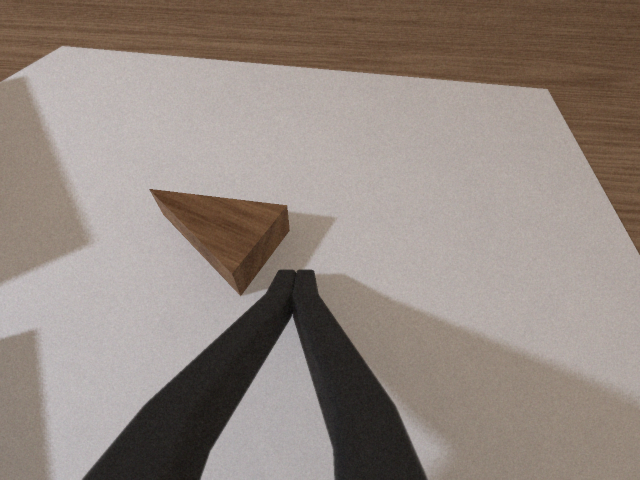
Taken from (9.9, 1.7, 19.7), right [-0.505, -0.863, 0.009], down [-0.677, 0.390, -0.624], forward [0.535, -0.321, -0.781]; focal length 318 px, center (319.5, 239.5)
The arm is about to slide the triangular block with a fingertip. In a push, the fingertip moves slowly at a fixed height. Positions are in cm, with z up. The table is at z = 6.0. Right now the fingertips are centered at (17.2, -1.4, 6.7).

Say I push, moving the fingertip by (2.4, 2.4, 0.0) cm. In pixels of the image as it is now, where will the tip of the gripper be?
(231, 265)

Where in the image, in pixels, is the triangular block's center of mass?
(225, 232)

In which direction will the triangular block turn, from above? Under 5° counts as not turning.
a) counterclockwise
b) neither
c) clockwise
c
